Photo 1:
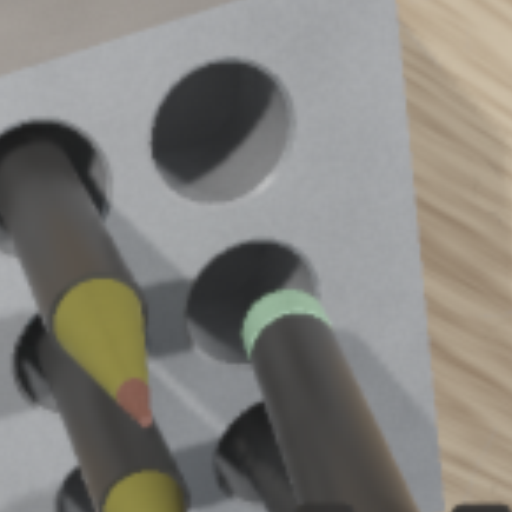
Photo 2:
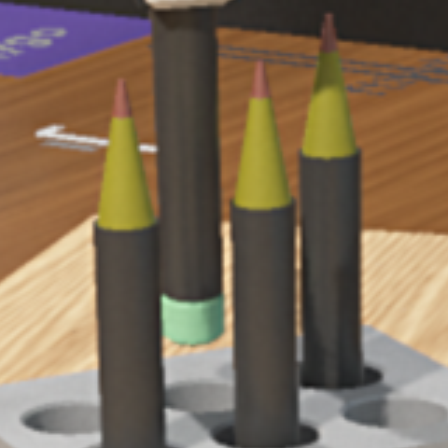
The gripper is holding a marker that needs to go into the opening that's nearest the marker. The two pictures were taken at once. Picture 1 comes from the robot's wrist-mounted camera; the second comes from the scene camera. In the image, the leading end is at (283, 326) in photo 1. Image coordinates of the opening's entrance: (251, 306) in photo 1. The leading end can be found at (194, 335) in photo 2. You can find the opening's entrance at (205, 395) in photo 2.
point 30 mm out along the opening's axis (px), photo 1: (318, 403)
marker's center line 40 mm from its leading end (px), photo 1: (340, 466)
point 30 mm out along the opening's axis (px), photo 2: (201, 230)
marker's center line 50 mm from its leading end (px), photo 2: (185, 66)
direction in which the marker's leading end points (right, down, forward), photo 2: [0.06, 0.84, 0.54]
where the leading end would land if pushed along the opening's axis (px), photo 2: (195, 393)
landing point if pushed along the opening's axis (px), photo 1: (260, 295)

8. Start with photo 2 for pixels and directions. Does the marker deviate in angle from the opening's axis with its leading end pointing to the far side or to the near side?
far side

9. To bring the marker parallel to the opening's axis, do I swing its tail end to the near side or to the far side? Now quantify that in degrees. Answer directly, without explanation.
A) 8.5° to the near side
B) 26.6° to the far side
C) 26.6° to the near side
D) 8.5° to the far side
D

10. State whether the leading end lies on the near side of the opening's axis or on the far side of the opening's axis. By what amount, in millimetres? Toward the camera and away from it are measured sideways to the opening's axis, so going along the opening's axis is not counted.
far side, 1 mm

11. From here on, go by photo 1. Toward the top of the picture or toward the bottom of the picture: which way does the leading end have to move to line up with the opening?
down

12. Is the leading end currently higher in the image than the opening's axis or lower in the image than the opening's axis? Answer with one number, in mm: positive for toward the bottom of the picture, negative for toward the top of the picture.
-2
